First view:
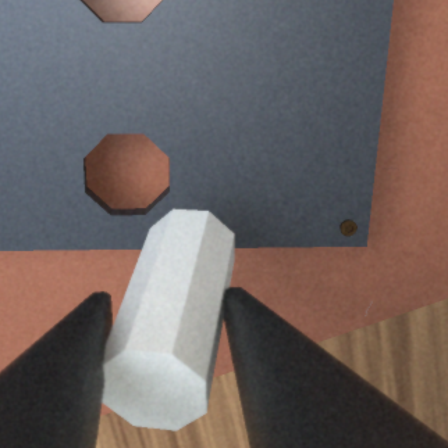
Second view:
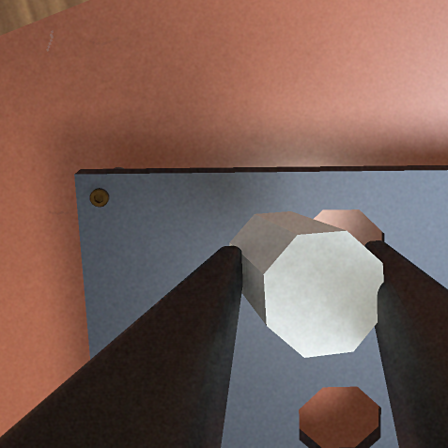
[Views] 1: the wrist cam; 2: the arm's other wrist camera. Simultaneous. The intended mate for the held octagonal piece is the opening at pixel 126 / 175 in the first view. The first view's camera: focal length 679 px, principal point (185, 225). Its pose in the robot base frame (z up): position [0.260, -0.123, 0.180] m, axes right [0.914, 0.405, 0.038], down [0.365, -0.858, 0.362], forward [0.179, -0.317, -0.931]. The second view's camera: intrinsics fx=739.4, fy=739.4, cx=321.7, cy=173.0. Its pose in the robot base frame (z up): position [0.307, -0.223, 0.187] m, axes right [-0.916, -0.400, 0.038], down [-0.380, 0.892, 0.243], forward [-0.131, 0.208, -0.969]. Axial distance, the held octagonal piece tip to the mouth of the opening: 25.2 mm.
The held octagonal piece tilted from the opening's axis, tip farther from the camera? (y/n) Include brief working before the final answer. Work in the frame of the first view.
If it were straight, the held octagonal piece would be seen about 23° from end-on
It's seen about 37° from end-on
Its rear end leans 37 - 23 = 14° farther from the camera, so its tip points closer to the camera
=> No
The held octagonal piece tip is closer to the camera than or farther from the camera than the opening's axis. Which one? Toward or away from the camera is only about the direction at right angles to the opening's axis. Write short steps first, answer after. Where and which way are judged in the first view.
The first view: tip at (192, 245), opening at (126, 175)
The second view: tip at (275, 257), opening at (340, 251)
Let g be the gap along the axis, d the offset away from the first view's camera, and s the offset to the right in the first view
s ≈ 15.1 mm
In the first view it looks 12.9 mm out along the axis: 0.3 g + 0.94 d - 0.14 s = 12.9
In the second view it looks -1.2 mm out along the axis: 0.35 g - 0.92 d - 0.17 s = -1.2
Solving: g = 25.0 mm, d = 8.0 mm
=> Farther
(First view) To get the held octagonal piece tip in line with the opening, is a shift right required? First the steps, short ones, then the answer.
Tip at (192, 245), opening at (126, 175)
Gap along the axis ≈ 25.2 mm
Pushed straight in, it lands at (187, 206)
Its miss has a component of 60.7 px right
Scale that way ≈ 4.03 px/mm
Offset = 60.7 / 4.03 = 15.1 mm
=> No
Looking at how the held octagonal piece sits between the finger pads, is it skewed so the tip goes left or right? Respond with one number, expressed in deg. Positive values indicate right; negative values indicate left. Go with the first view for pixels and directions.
12
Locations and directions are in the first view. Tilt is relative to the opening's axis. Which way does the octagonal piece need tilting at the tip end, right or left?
Left
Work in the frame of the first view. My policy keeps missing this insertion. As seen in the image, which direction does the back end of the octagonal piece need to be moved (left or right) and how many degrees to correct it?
Right, 12 degrees
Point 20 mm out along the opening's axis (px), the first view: (123, 202)
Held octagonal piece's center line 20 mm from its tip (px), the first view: (175, 305)
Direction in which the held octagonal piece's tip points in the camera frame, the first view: [0.17, -0.55, 0.82]
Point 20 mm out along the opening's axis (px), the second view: (346, 283)
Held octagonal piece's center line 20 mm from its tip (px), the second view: (295, 271)
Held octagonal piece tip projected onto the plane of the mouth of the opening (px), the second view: (277, 219)
